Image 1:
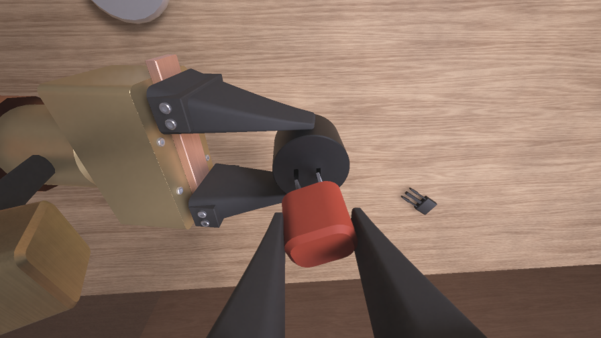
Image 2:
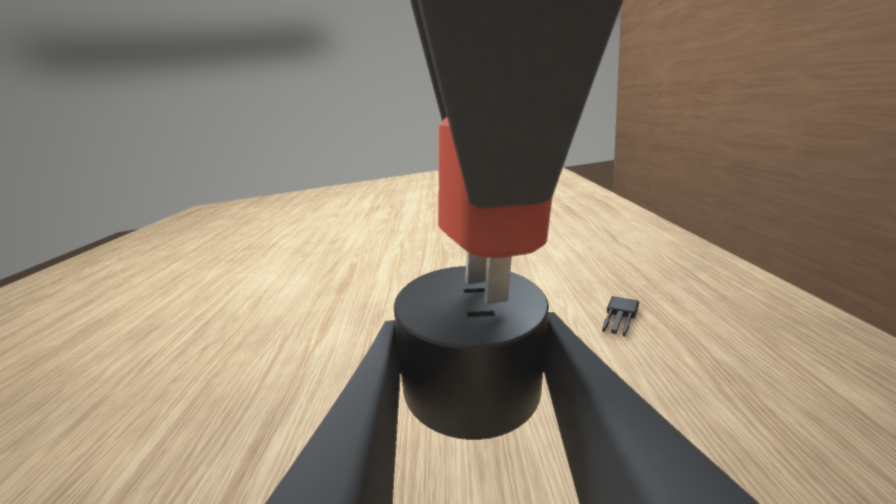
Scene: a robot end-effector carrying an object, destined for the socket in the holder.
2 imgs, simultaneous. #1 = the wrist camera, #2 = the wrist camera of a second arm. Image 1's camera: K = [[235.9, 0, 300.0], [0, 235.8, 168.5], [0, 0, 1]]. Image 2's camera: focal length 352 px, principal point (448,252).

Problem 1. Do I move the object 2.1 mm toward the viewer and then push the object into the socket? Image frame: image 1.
No. Swing the object's back end 2° to the left and 4° toward the viewer, pivoting on its leading end. Turn it 19° clockwise, as seen from its back end. Then make that move, and slide it straight in.
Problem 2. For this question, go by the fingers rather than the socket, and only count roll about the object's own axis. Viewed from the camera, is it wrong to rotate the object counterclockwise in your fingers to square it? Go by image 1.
Yes
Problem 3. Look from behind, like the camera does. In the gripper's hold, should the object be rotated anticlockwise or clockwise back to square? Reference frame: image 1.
It should be rotated clockwise by 17 degrees.
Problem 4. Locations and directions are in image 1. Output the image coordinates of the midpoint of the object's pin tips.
(308,179)
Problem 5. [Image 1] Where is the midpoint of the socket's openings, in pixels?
(307,174)
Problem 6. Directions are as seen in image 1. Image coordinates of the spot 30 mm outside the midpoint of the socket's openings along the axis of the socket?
(312,211)
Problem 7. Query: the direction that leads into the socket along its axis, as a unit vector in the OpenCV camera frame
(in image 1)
[-0.06, -0.56, 0.83]
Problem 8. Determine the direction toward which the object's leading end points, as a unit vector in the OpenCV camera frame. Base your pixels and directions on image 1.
[-0.11, -0.60, 0.79]
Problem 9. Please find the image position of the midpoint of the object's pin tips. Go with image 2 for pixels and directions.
(485,291)
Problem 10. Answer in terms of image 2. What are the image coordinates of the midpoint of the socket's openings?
(478,301)
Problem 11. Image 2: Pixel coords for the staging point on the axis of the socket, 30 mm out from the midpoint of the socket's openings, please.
(477,197)
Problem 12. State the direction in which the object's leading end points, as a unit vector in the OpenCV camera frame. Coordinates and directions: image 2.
[-0.02, 0.94, 0.35]
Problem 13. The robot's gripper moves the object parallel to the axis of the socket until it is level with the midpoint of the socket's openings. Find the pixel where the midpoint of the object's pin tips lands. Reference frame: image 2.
(485,300)
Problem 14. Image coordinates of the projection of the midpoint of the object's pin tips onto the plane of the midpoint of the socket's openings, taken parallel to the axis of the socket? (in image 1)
(307,176)
